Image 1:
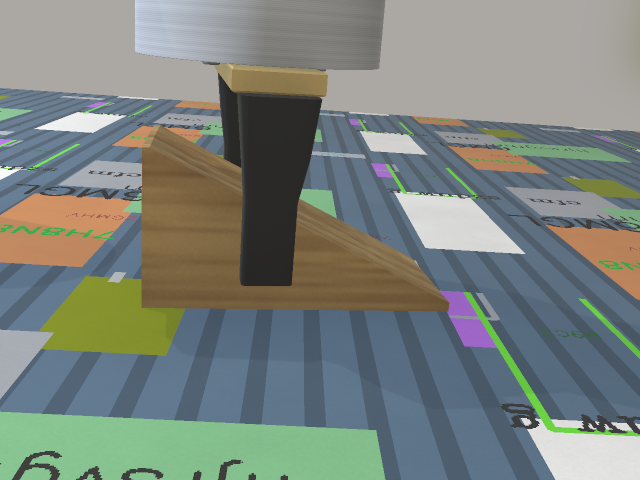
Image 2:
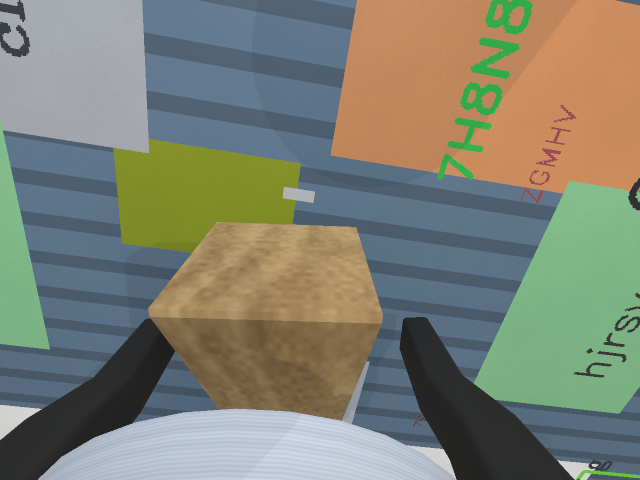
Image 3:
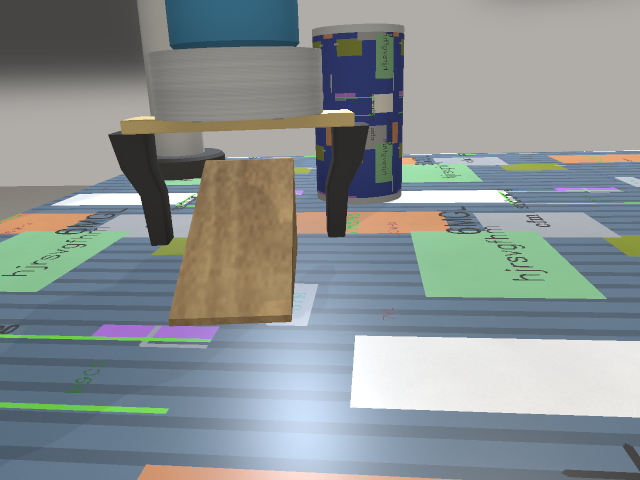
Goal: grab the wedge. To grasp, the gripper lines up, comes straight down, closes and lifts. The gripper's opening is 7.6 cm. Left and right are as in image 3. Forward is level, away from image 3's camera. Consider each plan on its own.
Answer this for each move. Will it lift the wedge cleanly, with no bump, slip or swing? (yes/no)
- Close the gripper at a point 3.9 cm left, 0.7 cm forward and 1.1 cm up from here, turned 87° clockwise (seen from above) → no
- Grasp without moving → yes
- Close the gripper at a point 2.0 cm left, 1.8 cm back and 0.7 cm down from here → no
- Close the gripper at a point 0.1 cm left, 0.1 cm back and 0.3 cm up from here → yes
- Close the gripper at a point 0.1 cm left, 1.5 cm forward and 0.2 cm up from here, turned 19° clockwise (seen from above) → yes
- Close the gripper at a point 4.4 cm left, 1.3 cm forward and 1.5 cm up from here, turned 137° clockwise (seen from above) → no
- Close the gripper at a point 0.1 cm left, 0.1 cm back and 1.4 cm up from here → yes
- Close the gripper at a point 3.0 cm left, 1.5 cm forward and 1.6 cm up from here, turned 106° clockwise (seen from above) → no
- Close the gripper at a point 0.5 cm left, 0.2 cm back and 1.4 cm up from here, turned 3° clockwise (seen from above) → yes
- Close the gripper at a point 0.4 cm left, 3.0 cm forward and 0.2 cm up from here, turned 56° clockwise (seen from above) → no
